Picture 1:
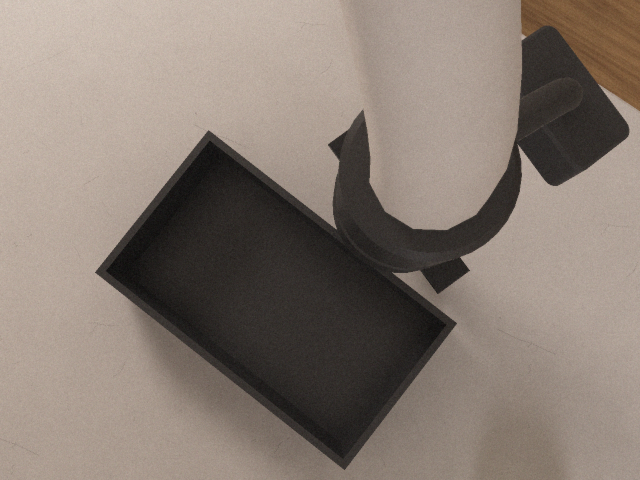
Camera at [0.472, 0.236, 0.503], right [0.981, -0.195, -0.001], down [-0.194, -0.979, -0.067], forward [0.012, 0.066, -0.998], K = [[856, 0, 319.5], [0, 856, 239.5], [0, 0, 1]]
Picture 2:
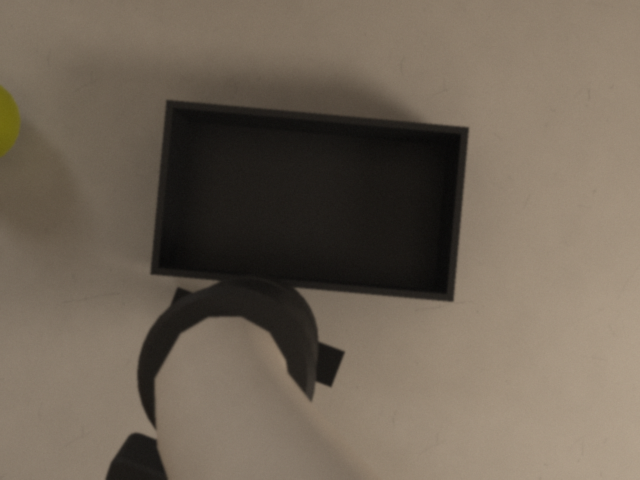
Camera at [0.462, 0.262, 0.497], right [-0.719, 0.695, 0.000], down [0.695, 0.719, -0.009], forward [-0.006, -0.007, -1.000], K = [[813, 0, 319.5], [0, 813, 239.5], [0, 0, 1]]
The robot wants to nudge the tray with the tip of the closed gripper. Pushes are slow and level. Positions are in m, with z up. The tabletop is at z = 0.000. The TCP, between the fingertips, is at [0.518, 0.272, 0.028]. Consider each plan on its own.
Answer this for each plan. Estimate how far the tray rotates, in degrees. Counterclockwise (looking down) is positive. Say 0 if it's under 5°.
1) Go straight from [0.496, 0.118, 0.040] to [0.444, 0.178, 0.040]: -16
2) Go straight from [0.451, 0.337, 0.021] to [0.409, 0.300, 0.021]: 25
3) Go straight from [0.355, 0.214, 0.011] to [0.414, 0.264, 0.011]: -23
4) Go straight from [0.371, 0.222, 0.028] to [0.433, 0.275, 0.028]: -33
